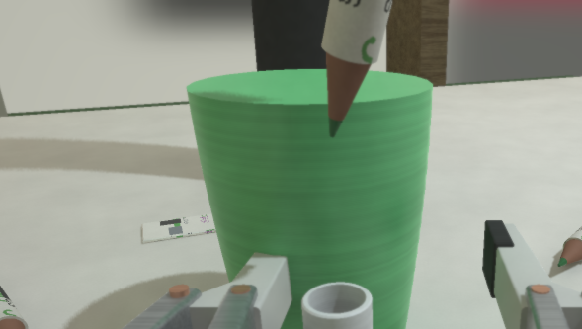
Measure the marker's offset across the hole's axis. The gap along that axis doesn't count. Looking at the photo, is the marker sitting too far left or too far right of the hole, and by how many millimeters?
Too far right, 0.6 mm

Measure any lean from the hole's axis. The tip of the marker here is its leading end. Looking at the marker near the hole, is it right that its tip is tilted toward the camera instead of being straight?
No

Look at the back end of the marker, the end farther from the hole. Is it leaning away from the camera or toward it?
Toward it

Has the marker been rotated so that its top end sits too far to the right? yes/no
yes

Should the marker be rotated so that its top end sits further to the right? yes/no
no

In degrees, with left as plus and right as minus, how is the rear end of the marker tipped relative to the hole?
-13.3°

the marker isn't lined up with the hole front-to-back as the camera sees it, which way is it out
back, away from the camera

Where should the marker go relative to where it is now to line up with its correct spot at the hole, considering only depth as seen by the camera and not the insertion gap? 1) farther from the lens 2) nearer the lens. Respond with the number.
2

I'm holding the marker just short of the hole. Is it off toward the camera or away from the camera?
It's off away from the camera.
